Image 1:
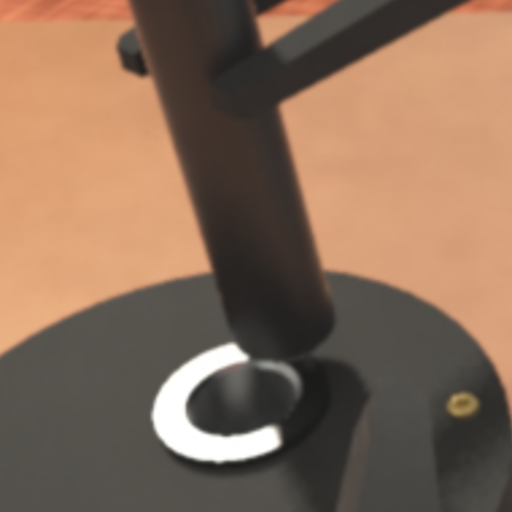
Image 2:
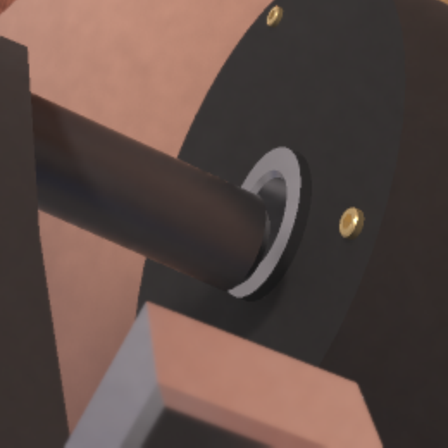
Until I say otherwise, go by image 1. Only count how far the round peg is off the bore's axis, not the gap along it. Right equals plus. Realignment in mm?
-10.1 mm

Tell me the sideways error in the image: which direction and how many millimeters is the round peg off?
Right, 10.1 mm

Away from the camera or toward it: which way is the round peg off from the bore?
away

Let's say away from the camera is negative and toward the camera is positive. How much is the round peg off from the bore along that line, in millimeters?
-6.5 mm
